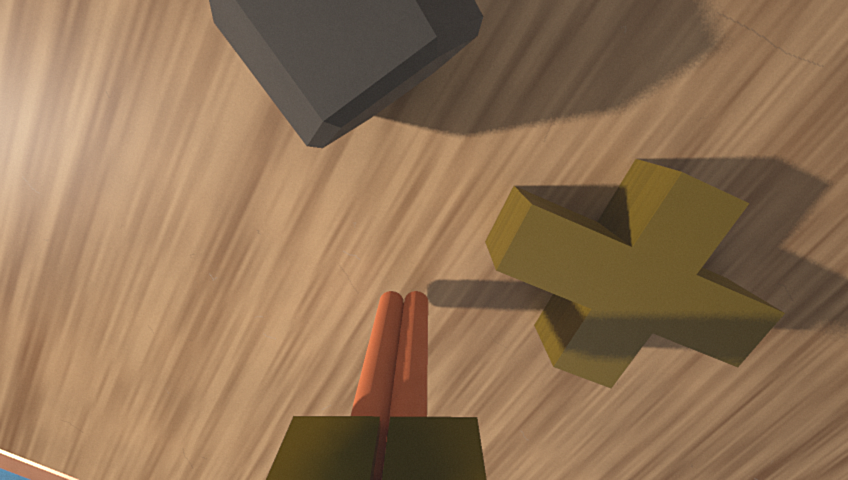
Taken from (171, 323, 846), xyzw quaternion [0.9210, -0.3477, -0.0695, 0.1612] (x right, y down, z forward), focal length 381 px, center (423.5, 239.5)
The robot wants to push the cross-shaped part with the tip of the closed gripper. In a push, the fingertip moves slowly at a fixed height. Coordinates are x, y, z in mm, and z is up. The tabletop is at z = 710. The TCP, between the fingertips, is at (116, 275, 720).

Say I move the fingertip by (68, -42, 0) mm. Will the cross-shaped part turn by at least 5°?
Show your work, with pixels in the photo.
The push goes from (404, 304) to (620, 272).
In the photo, it goes mostly right.
The center of mass is at (623, 274). Projected to the push's height, it's at (619, 270).
The push's line passes through the center of mass.
Pushing right, through the center of mass, slides it with almost no turn.
Answer: No.
